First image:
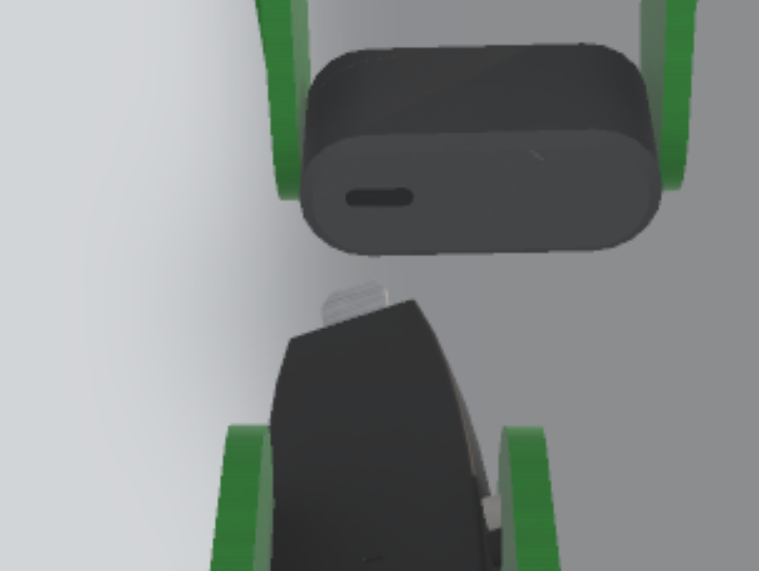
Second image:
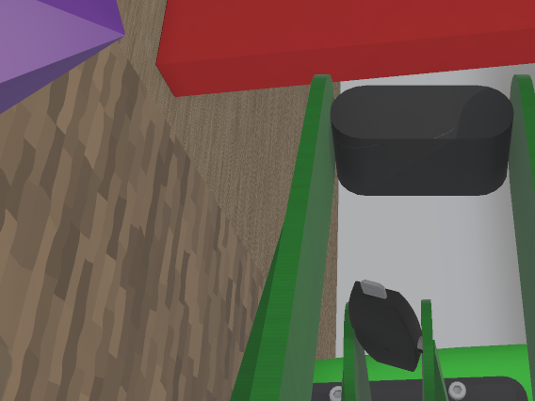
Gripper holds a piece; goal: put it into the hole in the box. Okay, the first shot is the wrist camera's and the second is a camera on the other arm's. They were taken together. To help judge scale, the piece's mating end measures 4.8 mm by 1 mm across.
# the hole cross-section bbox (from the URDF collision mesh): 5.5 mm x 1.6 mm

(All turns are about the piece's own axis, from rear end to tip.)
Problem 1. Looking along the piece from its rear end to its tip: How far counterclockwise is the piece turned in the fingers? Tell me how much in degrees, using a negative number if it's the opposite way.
19
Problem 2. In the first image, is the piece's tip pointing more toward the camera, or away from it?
Away
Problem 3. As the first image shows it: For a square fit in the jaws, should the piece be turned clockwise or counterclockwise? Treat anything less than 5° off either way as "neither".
Clockwise
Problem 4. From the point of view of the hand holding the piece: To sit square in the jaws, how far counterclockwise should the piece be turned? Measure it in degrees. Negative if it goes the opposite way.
-19
